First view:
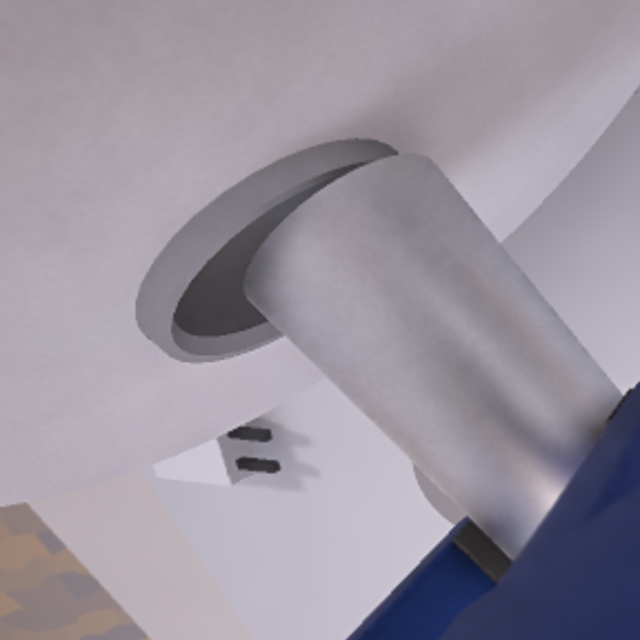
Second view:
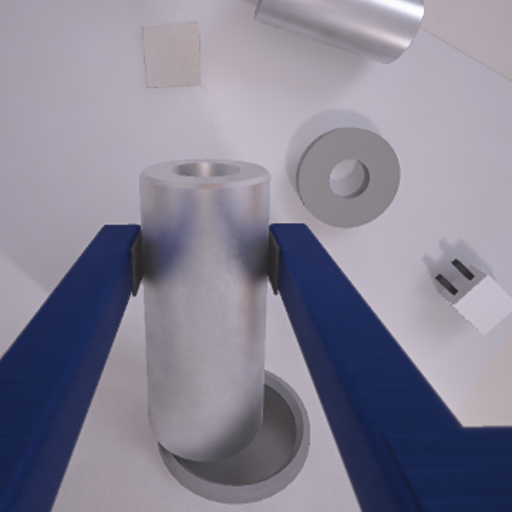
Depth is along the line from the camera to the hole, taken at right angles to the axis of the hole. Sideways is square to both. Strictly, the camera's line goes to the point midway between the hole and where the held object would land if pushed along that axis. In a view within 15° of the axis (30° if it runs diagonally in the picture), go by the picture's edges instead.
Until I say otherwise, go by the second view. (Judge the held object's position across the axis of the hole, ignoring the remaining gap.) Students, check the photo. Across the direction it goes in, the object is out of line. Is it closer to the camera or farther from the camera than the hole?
Farther
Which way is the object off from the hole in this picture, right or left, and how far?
Left, 7.2 mm
